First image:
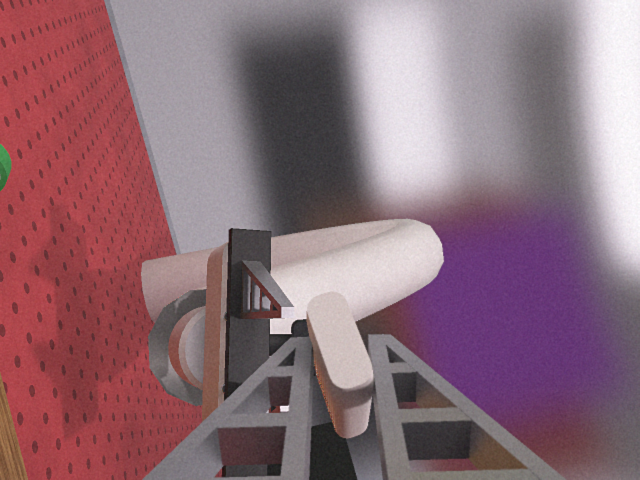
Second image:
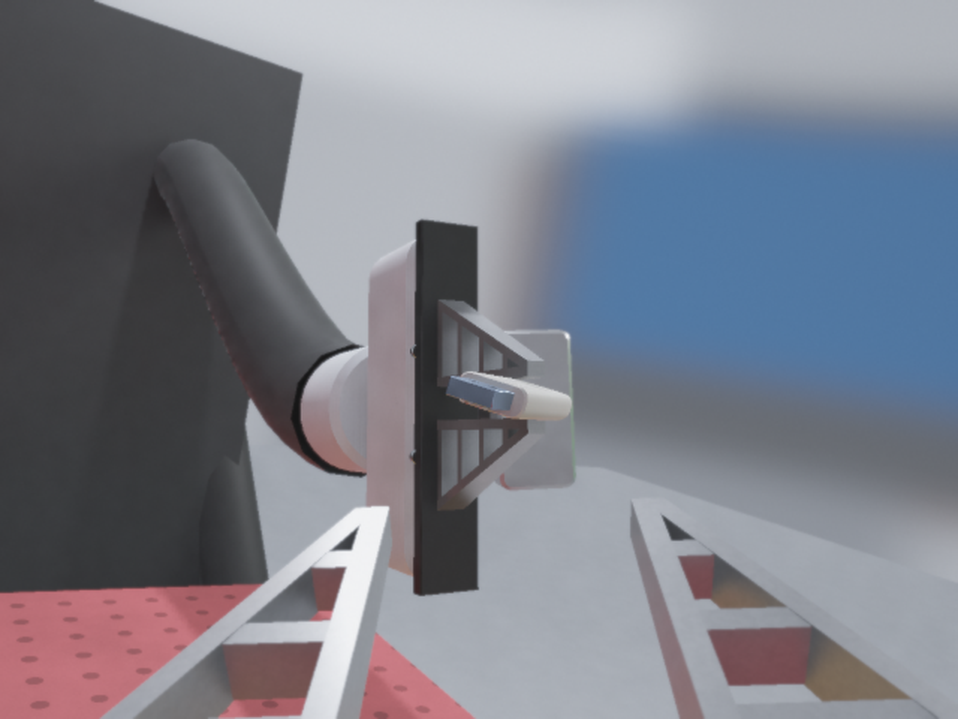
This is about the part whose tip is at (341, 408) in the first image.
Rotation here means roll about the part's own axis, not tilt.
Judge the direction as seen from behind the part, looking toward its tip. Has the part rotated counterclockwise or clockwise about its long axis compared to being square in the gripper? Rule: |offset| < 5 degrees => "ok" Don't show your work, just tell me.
Counterclockwise

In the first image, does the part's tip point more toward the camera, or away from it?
Away

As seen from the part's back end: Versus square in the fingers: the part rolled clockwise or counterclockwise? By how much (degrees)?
Counterclockwise, 18 degrees
